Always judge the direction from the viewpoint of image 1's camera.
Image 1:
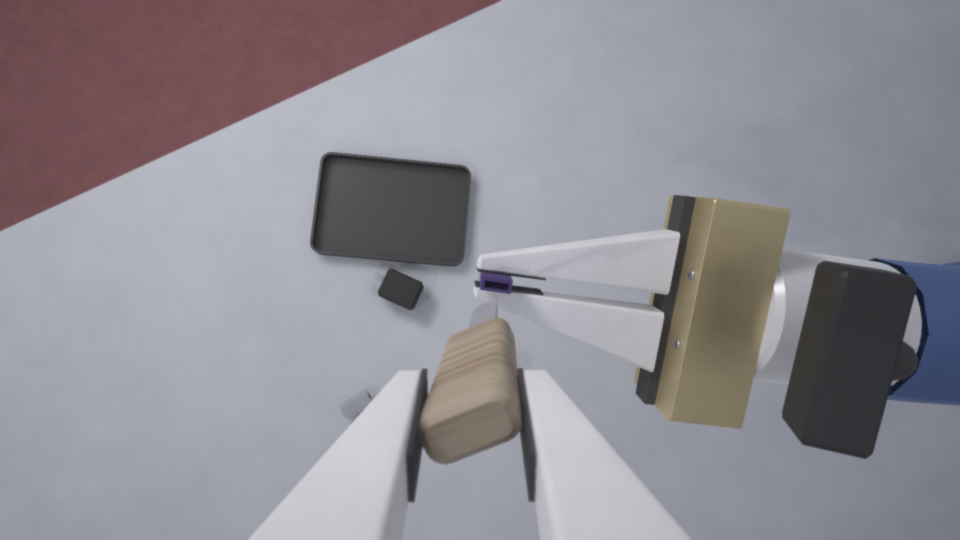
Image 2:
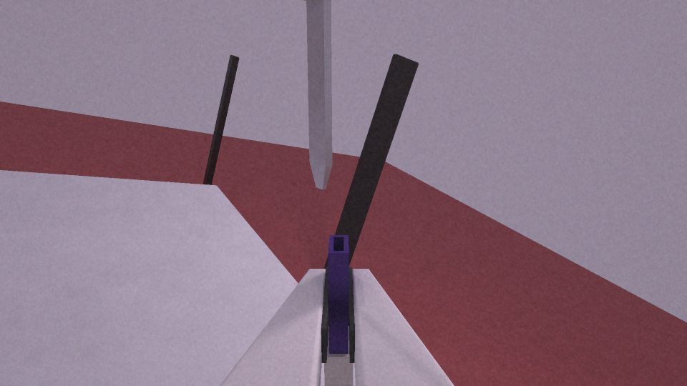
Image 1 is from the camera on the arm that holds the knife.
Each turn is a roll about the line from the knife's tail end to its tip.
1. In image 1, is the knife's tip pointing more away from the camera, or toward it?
away
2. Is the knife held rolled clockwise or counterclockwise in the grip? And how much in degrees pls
counterclockwise, 24 degrees
